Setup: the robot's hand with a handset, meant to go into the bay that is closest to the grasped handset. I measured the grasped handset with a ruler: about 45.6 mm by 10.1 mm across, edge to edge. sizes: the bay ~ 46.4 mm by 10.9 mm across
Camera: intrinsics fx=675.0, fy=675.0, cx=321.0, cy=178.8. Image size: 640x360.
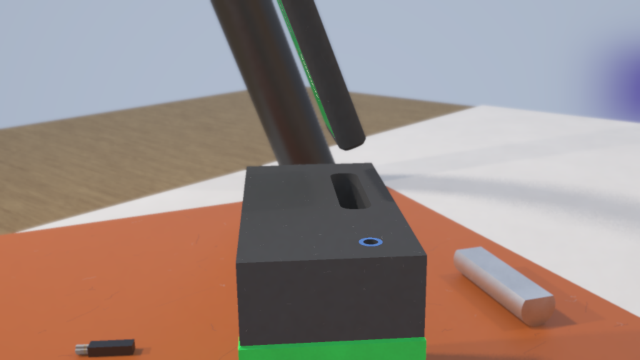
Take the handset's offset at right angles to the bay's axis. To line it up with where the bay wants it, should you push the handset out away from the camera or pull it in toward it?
Pull in
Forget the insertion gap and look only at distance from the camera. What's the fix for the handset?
Move it toward the camera.
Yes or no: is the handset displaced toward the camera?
No
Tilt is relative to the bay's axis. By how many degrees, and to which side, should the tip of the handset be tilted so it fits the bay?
21° to the left
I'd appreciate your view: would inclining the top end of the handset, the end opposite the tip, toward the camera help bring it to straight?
No
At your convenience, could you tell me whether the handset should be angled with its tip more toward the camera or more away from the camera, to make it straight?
Toward
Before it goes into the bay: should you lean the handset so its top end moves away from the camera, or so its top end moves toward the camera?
away
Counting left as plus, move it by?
-1.0 mm
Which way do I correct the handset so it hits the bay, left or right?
right
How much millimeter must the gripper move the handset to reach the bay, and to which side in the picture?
1.0 mm to the right
